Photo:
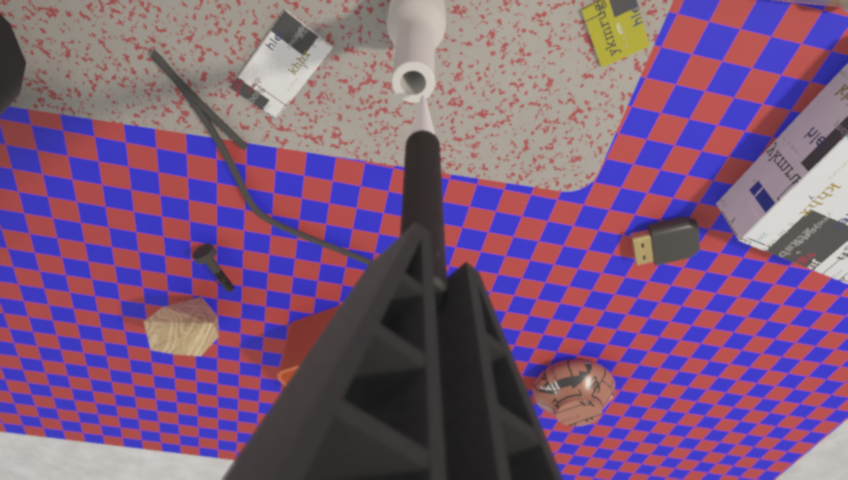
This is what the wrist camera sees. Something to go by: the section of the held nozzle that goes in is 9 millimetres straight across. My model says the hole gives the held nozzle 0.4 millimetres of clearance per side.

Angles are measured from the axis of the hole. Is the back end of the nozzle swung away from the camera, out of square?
No
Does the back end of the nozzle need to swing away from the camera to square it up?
Yes
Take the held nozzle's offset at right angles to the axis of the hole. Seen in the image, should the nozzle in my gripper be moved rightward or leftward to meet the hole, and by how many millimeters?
Leftward, 4 mm
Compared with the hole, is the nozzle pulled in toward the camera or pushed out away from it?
Pushed out
